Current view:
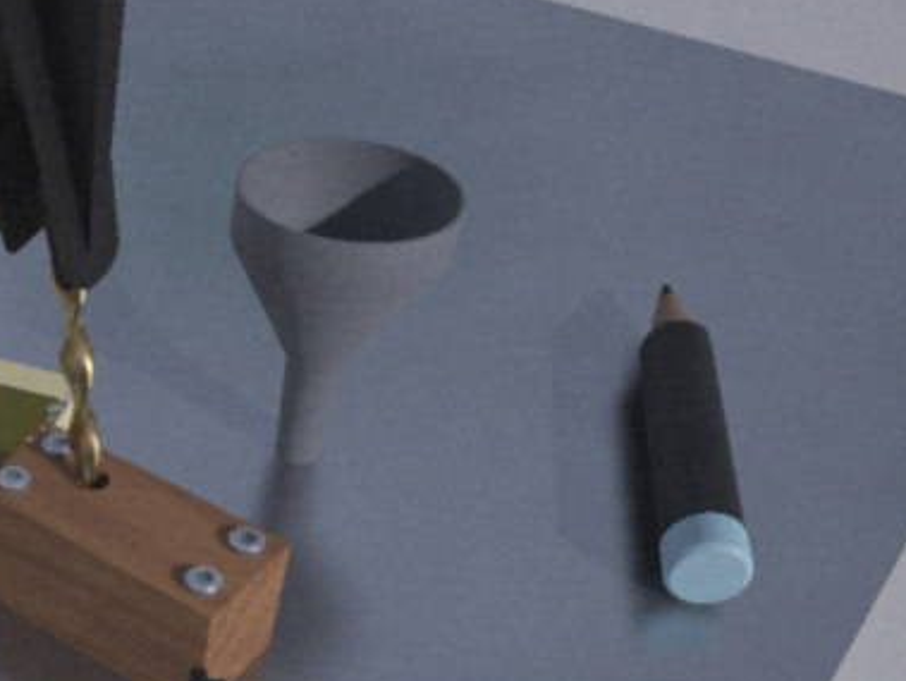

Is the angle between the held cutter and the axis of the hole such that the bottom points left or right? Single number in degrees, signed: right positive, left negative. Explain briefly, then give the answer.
Bottom at (87, 480)
30 mm back along its center line: (72, 320)
If it were straight, that would be at (95, 330)
The difference has a component of 23.0 px left
At about 6.25 px/mm, that's 23.0 / 6.25 = 3.7 mm
Its rear end leans asin(3.7 / 30) = 7° that way, so its bottom points right
Answer: 7

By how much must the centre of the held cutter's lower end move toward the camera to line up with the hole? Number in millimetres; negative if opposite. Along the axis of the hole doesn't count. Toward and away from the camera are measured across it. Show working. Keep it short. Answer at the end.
Bottom at (87, 480), hole at (92, 479)
Gap along the axis ≈ 0.4 mm
Pushed straight in, it lands at (87, 482)
Its miss has a component of 3.7 px toward the camera
Scale that way ≈ 3.52 px/mm
Offset = 3.7 / 3.52 = 1.1 mm
Answer: -1.1

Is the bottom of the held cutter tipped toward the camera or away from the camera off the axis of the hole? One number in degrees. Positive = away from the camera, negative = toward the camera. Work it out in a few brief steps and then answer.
If it were straight, the held cutter would be seen about 52° from end-on
It's seen about 58° from end-on
Its rear end leans 58 - 52 = 6° away from the camera, so its bottom points toward the camera
Answer: -6

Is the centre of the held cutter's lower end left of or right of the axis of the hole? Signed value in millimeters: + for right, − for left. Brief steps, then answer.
Bottom at (87, 480), hole at (92, 479)
Gap along the axis ≈ 0.4 mm
Pushed straight in, it lands at (87, 482)
Its miss has a component of 5.2 px left
Scale that way ≈ 5.63 px/mm
Offset = 5.2 / 5.63 = 0.9 mm
Answer: -0.9

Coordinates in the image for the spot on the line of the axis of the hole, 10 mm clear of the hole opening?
(95, 432)
